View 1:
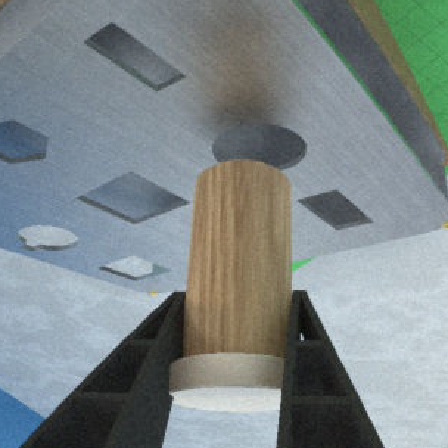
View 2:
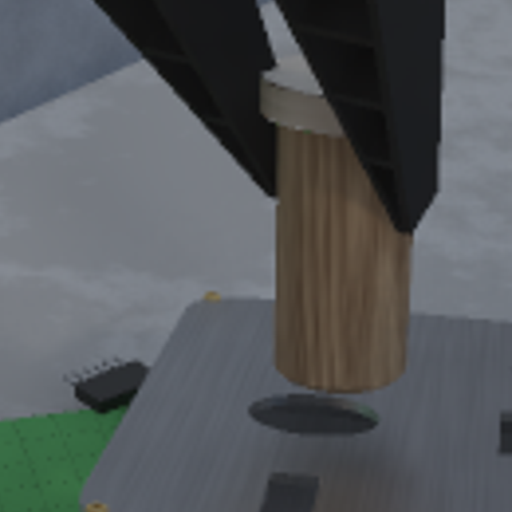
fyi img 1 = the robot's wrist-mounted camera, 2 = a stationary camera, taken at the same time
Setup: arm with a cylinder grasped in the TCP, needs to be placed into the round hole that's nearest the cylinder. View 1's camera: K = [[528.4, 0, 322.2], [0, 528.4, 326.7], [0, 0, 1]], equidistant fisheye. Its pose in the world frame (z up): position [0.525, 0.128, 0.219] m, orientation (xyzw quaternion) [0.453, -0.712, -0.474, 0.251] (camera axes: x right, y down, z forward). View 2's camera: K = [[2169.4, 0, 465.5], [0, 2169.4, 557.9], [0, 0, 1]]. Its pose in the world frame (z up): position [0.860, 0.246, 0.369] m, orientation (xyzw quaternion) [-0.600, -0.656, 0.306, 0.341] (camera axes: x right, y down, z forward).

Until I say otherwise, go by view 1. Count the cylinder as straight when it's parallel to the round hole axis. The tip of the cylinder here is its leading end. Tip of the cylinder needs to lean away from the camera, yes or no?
No

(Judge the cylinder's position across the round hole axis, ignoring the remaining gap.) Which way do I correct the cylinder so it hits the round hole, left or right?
right

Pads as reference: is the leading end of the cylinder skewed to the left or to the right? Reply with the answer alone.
Left

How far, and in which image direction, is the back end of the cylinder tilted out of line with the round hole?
2° to the left

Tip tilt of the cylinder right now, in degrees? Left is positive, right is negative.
-2°

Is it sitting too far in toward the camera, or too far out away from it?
Too far out away from it

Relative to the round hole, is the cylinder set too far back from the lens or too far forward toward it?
Too far back from the lens, 1.9 mm.
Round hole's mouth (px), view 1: (259, 150)
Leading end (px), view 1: (243, 183)
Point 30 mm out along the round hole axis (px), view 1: (259, 234)
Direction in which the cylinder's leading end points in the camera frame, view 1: [-0.03, -0.95, 0.31]
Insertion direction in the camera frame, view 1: [-0.04, -0.97, 0.22]
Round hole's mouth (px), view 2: (314, 414)
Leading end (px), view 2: (339, 371)
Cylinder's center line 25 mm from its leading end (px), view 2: (343, 269)
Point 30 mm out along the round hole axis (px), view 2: (323, 290)
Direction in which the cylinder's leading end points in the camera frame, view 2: [-0.06, 0.89, 0.44]
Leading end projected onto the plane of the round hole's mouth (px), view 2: (336, 418)
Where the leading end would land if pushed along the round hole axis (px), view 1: (244, 153)

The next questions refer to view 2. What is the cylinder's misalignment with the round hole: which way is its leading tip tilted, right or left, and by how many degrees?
Right, 2 degrees
